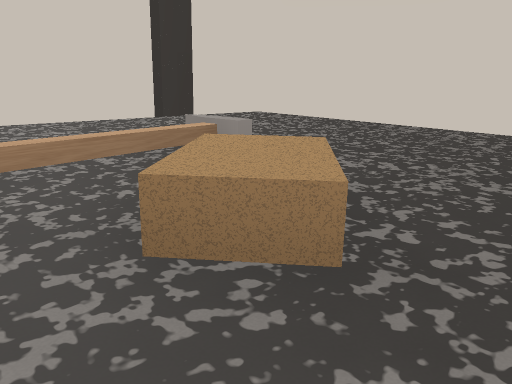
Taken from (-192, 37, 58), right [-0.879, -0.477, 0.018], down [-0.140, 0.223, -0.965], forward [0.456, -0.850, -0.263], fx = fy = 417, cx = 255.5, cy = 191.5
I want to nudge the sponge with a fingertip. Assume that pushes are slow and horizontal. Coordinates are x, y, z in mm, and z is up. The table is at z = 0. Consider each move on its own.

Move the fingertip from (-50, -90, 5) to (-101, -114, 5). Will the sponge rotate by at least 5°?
No

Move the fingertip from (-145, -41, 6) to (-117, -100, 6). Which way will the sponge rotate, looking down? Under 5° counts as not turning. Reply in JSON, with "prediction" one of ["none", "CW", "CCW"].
{"prediction": "none"}

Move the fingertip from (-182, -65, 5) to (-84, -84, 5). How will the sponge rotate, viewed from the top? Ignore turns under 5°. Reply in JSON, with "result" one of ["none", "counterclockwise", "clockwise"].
{"result": "clockwise"}

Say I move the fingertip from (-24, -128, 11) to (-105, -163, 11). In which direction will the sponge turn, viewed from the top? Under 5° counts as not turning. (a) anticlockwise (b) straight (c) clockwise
c

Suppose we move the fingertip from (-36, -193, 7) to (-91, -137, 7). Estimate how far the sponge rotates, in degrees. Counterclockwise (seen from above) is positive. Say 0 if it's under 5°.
0

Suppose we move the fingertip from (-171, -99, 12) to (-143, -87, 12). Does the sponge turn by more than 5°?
Yes.

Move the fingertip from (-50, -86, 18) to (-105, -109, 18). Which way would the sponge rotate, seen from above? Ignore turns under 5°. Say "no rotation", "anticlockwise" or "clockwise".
anticlockwise

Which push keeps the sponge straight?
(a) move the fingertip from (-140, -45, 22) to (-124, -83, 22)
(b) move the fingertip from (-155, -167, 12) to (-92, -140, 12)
(a)

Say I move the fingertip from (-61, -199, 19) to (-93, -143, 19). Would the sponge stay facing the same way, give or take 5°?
Yes

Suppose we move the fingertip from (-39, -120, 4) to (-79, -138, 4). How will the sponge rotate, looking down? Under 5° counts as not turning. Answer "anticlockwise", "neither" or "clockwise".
clockwise
